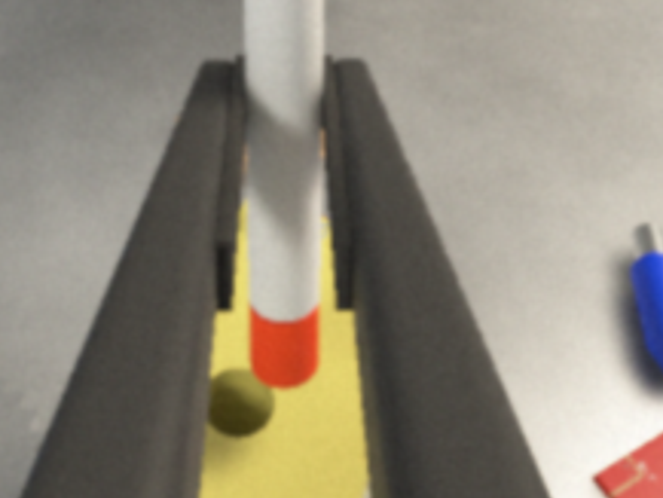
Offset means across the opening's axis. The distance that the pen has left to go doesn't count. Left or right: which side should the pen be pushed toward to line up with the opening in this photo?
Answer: left

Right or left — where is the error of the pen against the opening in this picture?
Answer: Right

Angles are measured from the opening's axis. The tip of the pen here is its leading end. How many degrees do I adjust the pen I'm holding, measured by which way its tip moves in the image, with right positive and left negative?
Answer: -6.4°

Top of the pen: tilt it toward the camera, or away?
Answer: Toward

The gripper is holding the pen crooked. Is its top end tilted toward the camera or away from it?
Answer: away

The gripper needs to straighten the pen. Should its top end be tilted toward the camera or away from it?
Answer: toward
